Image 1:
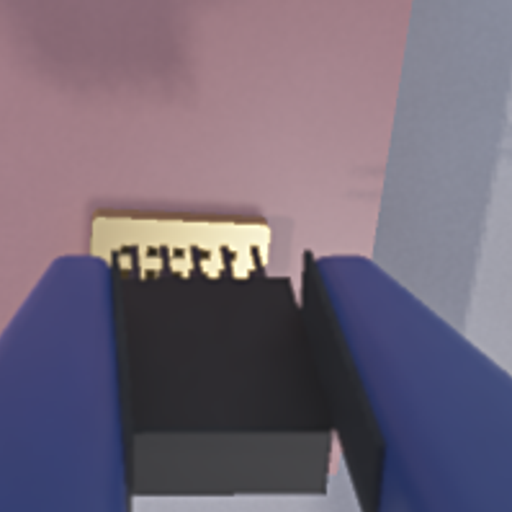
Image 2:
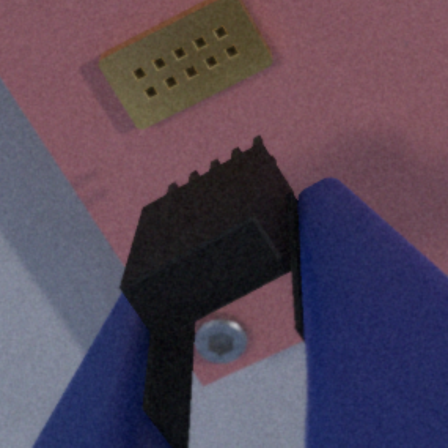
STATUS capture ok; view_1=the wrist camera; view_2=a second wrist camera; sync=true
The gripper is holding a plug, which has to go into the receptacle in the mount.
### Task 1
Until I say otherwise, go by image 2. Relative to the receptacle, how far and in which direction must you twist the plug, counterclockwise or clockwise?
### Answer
Twist it 3.2° clockwise.
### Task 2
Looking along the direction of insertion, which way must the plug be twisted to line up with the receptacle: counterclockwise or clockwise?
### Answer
clockwise
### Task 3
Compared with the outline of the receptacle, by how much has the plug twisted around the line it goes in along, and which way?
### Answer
Anticlockwise, 3.2°.
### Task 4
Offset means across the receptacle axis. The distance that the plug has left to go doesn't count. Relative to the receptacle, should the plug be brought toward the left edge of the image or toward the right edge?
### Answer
It should be brought toward the left edge.
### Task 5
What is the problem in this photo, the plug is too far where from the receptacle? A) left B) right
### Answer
B
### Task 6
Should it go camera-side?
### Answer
Yes.
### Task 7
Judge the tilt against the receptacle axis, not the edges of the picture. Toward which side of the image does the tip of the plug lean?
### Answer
Right
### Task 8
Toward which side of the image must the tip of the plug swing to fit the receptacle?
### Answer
Left
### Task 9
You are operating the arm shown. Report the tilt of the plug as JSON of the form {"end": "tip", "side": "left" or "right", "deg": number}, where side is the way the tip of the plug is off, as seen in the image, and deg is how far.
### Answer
{"end": "tip", "side": "right", "deg": 3.3}
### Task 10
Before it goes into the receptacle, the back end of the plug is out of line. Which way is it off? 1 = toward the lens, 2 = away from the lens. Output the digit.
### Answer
1
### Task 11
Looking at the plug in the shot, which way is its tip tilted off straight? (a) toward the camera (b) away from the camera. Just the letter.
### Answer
b
